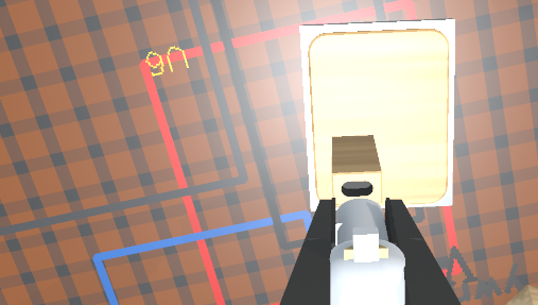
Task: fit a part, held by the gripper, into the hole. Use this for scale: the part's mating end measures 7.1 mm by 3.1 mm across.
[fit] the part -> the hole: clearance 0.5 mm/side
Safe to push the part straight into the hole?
Yes. It's lined up and straight, so slide it straight in.
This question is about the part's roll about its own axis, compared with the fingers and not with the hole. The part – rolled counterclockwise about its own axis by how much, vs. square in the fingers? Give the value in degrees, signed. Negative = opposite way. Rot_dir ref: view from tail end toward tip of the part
+2
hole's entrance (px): (357, 188)
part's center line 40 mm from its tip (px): (368, 299)
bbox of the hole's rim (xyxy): [341, 180, 373, 196]
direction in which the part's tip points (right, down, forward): [0.00, -0.29, 0.96]
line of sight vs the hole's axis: 21 degrees
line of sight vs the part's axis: 23 degrees
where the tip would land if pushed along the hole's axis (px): (357, 187)
